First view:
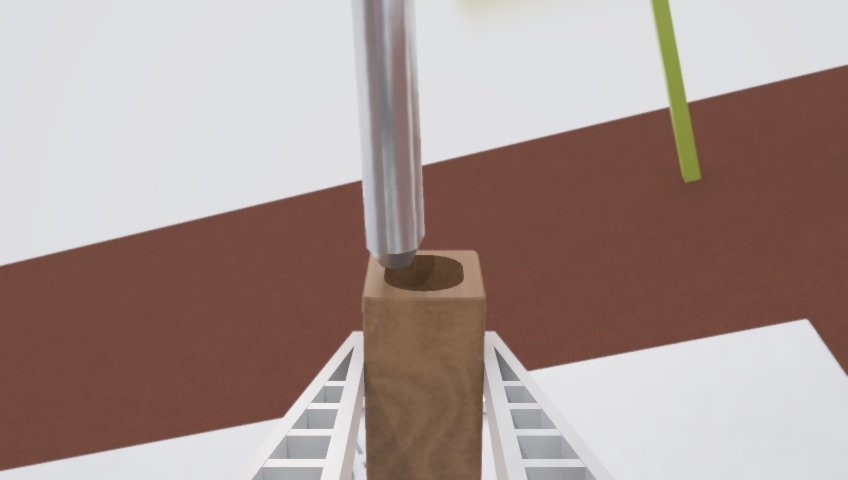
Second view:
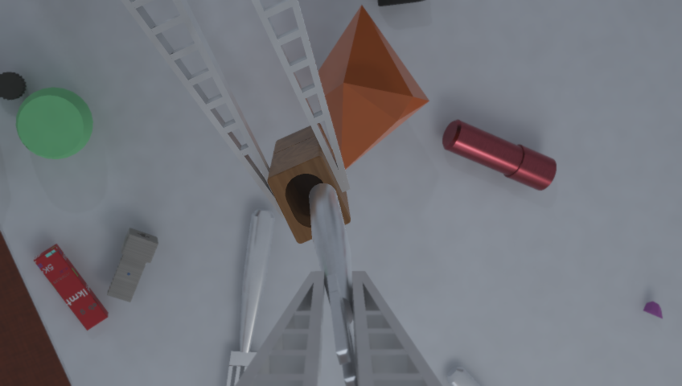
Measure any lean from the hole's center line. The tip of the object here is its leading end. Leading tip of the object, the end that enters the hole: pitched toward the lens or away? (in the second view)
Away
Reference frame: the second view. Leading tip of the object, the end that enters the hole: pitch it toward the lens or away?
Toward the lens
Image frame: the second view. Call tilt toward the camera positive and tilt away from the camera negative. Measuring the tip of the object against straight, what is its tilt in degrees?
-3°
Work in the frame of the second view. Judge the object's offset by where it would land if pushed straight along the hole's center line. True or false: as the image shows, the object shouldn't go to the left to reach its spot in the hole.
False
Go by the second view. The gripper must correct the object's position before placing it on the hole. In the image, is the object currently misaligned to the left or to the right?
To the right
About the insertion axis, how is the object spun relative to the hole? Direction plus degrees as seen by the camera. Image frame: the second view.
CW 9°
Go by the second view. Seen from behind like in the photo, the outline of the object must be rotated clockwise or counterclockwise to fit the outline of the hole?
counterclockwise
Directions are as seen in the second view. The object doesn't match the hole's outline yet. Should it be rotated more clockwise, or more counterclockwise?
It should be rotated more counterclockwise.
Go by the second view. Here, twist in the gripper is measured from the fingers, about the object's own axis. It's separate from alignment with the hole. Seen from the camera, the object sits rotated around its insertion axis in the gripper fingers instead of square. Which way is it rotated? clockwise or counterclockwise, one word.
counterclockwise
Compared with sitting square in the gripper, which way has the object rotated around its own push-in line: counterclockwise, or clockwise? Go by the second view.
It has rotated counterclockwise, by 15 degrees.
